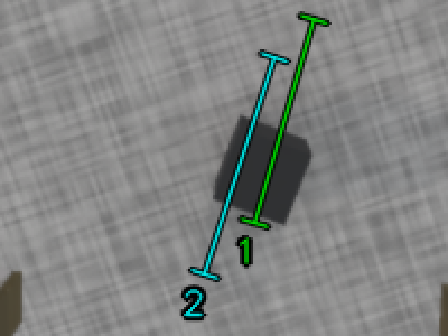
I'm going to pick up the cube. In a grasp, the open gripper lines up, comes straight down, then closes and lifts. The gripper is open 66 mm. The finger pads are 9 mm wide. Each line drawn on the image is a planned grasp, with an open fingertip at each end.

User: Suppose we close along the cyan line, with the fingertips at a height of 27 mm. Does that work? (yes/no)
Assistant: no
